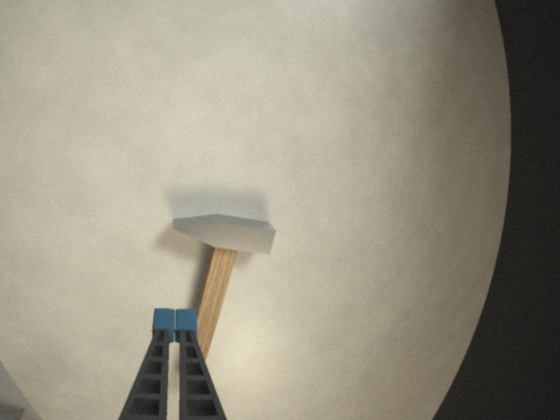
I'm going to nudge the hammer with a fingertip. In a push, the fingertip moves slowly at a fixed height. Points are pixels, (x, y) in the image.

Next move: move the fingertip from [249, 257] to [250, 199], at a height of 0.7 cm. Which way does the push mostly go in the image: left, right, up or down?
up

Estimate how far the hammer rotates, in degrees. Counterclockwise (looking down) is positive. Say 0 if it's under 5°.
47
